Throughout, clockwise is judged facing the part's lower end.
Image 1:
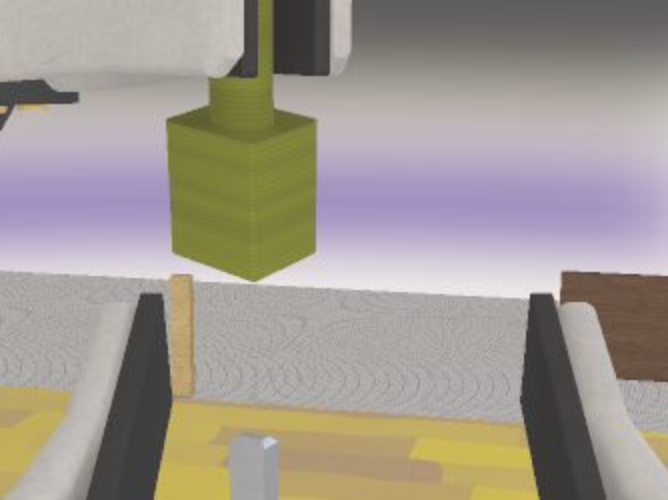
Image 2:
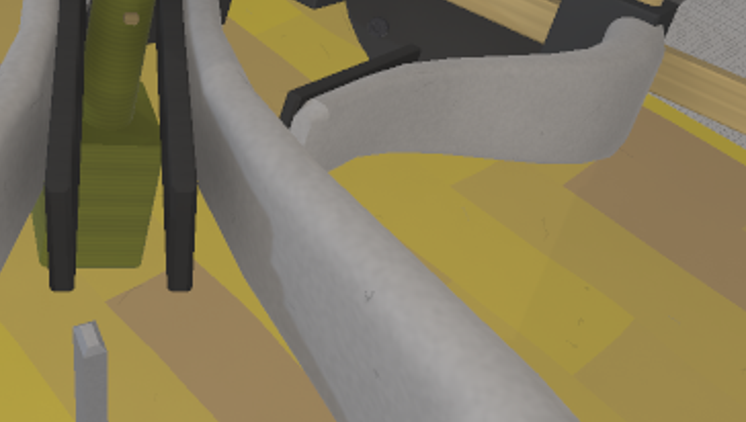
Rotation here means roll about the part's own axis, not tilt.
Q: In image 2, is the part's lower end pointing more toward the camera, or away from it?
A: away
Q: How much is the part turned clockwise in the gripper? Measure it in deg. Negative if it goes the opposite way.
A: +11
